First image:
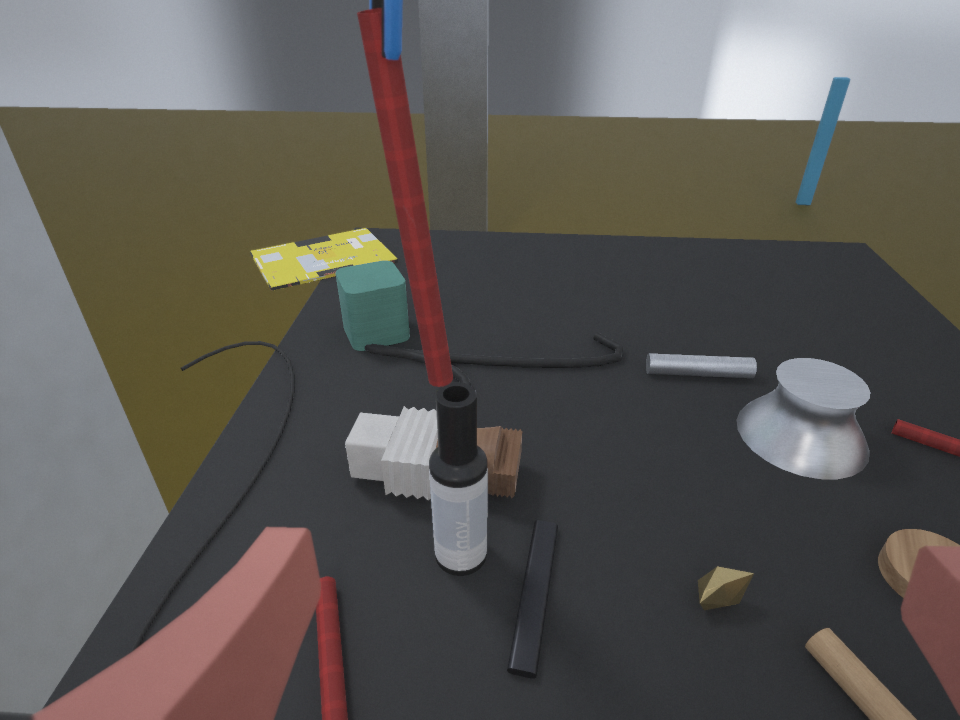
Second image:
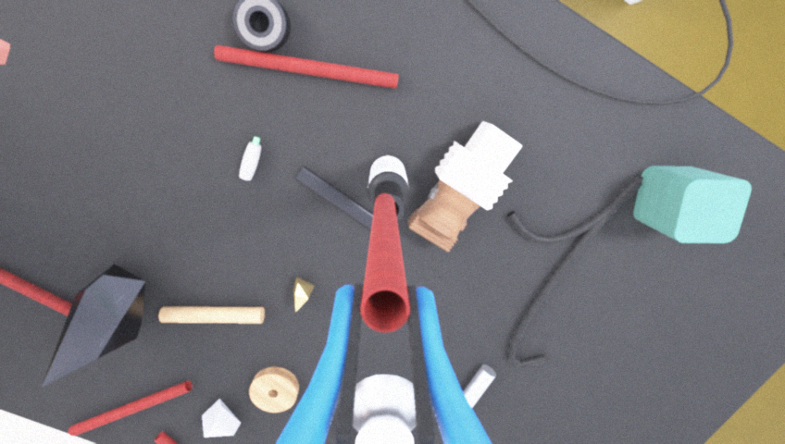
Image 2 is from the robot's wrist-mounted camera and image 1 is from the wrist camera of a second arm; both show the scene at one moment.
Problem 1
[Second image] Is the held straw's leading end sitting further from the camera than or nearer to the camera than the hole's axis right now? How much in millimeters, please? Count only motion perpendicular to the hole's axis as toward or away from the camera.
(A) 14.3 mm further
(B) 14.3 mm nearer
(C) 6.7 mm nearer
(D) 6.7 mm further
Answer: C

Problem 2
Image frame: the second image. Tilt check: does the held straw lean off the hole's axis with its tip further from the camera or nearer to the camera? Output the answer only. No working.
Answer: further

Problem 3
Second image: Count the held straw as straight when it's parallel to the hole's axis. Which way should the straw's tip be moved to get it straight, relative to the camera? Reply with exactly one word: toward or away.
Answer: toward

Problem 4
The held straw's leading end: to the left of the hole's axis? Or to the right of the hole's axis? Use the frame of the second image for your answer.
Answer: left

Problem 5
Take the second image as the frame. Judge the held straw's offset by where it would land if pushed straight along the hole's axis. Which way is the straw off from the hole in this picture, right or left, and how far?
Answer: Left, 2.1 mm

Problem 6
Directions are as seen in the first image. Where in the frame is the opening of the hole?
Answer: (456, 393)

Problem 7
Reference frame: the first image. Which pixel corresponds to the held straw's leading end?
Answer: (440, 378)

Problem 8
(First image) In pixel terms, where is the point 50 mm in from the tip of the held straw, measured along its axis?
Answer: (419, 259)

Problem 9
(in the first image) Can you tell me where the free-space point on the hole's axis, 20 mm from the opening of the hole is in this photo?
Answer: (454, 351)

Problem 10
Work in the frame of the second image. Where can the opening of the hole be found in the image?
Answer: (389, 209)

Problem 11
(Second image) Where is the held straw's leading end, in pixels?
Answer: (384, 202)

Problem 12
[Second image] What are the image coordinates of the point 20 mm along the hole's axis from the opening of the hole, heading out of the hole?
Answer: (389, 222)

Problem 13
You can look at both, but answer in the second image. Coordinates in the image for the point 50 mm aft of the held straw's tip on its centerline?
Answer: (384, 226)

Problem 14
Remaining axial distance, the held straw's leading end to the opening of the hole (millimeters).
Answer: 10.8 mm

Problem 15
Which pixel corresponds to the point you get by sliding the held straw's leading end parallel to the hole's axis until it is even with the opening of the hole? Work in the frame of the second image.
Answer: (384, 197)

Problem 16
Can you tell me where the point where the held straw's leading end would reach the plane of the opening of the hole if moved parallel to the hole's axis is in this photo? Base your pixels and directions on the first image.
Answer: (442, 401)

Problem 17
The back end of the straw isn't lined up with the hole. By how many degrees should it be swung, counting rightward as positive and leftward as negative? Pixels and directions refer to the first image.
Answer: +6°
